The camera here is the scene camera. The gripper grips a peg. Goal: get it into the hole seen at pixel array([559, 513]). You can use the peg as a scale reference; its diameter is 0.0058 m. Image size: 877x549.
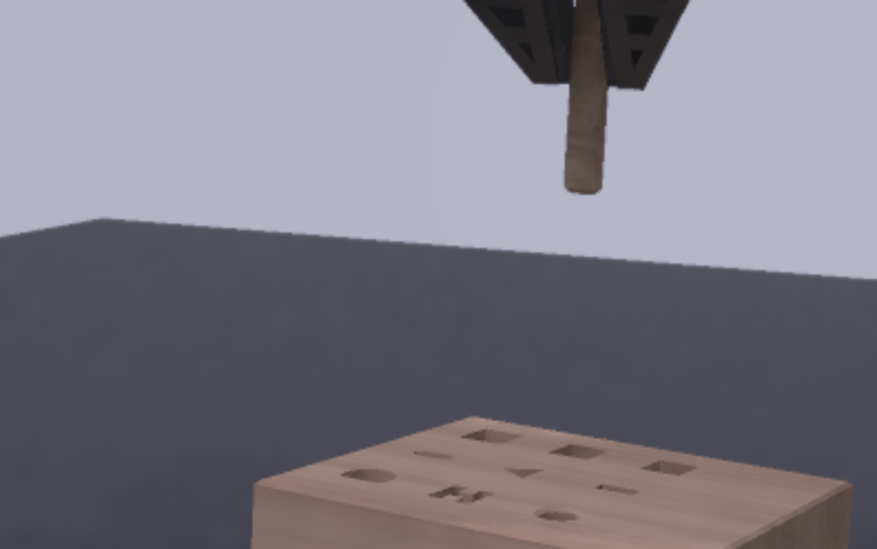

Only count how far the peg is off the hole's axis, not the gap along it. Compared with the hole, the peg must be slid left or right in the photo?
Left

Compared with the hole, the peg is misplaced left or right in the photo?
Right

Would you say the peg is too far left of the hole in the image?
No

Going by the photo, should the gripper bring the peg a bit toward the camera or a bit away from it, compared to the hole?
A bit toward the camera, 17 mm.

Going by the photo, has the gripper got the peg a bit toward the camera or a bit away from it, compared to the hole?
A bit away from the camera, 17 mm.

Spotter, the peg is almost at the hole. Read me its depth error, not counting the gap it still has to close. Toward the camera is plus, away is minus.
-17 mm
